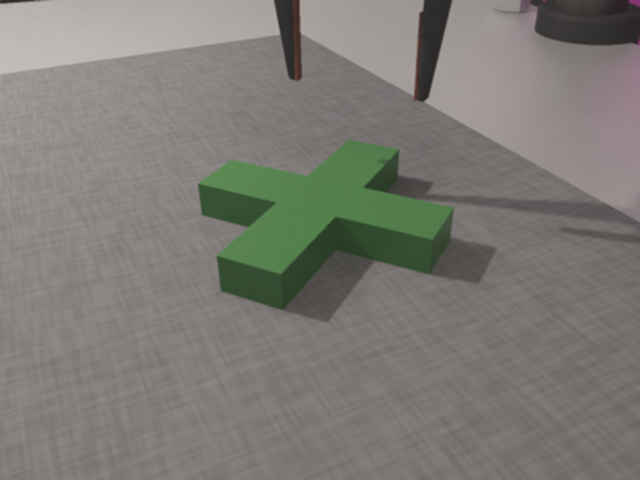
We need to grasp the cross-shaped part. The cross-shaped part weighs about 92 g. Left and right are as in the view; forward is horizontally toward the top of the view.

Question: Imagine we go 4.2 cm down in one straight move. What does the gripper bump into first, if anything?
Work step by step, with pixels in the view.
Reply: Path of the gripper's tip: (355, 89) to (354, 173)
Height above the table: 5.6 cm to 1.4 cm
Nothing is in the way.
Answer: Nothing
